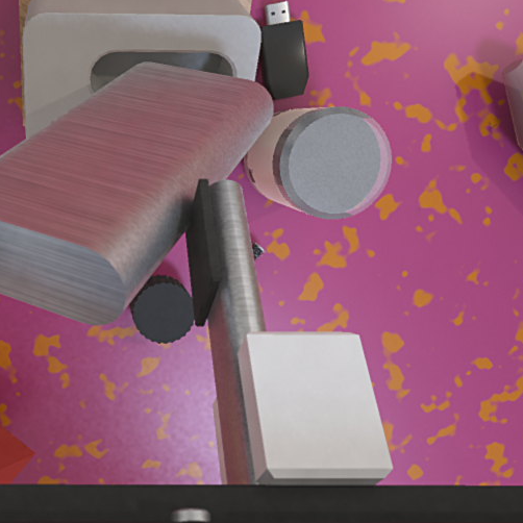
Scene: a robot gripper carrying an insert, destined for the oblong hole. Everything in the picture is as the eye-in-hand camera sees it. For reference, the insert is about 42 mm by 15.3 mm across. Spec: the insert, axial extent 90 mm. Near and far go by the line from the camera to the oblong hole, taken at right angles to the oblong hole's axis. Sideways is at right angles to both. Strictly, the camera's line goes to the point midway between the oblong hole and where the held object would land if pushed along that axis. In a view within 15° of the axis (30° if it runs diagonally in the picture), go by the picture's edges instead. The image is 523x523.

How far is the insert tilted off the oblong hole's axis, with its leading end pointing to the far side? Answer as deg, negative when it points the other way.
13
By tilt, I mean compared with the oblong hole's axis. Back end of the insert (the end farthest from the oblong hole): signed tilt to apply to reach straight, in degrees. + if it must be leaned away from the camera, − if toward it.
13°
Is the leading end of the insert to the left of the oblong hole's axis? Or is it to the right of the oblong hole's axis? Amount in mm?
right, 7.1 mm
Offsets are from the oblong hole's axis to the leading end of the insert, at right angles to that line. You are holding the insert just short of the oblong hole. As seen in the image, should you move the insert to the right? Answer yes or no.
No
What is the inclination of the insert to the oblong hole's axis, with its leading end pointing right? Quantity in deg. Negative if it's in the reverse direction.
26
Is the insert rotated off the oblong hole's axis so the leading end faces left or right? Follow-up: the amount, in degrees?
right, 26°
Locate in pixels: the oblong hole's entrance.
(162, 79)
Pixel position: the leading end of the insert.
(195, 98)
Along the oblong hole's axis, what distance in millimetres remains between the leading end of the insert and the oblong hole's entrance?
21.1 mm
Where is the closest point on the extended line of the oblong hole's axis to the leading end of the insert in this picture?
(170, 107)
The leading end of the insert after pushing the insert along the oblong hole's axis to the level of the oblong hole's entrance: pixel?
(185, 71)
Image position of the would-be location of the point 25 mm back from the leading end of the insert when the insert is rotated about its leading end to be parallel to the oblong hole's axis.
(211, 137)
